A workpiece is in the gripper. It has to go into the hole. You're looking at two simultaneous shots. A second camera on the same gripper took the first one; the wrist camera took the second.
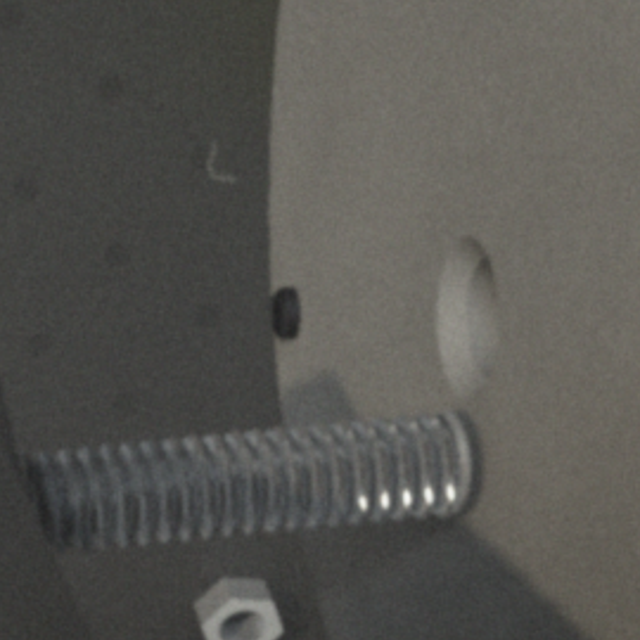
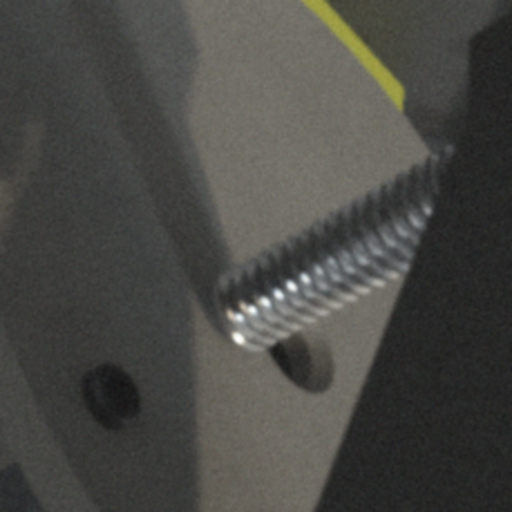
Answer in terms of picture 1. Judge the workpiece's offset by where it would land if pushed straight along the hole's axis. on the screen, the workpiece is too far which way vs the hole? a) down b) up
a
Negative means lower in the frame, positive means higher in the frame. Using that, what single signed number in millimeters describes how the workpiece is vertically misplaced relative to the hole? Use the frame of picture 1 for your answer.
-10 mm
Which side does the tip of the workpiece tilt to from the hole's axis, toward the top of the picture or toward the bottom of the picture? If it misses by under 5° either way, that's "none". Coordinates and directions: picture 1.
none
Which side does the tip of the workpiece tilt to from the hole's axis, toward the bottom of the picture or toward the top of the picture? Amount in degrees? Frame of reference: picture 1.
up, 0.9°
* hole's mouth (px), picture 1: (466, 319)
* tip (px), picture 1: (451, 462)
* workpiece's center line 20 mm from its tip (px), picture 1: (174, 490)
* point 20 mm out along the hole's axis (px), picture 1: (184, 344)
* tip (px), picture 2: (240, 313)
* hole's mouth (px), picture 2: (295, 337)
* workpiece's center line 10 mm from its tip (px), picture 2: (325, 265)
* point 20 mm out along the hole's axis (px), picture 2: (464, 243)
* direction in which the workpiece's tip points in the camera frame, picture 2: [-0.80, 0.44, 0.41]
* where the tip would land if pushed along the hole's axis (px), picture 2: (228, 320)
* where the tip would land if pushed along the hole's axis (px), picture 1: (471, 461)
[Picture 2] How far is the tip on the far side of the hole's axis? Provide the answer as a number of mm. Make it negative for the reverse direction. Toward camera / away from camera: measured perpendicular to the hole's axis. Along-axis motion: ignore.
-9
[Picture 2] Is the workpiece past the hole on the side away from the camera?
No
